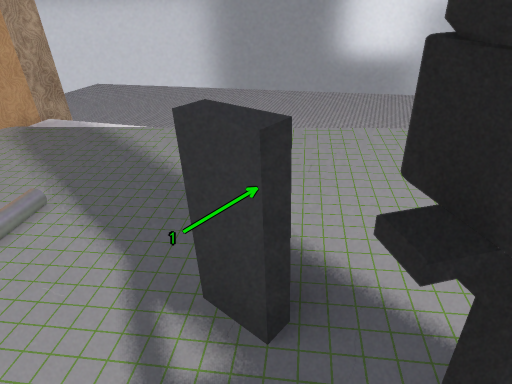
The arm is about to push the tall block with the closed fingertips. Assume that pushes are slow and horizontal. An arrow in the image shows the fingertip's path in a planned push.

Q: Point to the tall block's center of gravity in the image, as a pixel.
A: (237, 227)

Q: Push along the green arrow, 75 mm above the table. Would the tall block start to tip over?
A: Yes.
